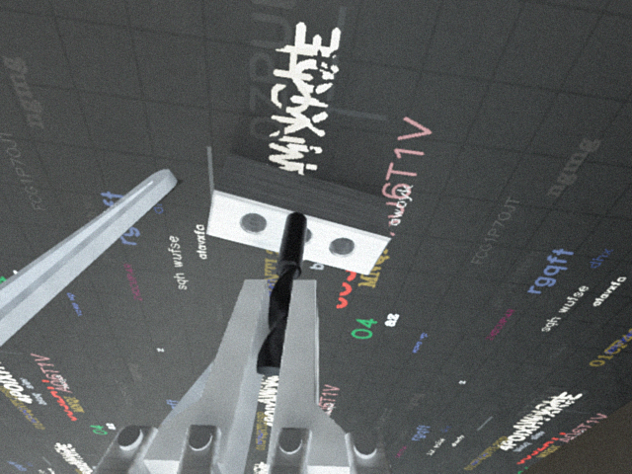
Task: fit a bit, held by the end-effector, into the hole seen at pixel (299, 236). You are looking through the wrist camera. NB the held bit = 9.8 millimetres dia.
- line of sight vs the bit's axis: 34.6°
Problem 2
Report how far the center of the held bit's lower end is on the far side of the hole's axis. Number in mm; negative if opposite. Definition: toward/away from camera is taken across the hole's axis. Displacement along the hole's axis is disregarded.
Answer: -10.2
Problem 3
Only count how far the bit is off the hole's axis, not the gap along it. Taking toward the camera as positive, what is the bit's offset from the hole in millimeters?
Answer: 10.2 mm
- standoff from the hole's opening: 1.1 mm
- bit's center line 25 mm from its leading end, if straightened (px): (291, 261)
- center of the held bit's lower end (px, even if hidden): (296, 220)
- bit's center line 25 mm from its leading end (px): (290, 256)
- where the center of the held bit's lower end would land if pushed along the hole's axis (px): (297, 218)
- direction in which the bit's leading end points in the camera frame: [0.05, -0.59, 0.80]
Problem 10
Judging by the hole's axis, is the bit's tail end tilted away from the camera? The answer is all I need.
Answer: no
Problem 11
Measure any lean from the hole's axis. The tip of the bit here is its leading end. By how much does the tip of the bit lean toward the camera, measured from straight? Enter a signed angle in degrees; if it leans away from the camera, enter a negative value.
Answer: -6.0°
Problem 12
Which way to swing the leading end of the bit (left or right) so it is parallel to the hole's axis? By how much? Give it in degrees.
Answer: 1.2° left
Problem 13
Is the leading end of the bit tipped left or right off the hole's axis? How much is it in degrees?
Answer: 1.2° right
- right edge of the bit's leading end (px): (305, 221)
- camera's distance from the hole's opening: 17.7 cm
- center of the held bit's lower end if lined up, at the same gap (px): (299, 237)
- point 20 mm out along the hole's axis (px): (295, 268)
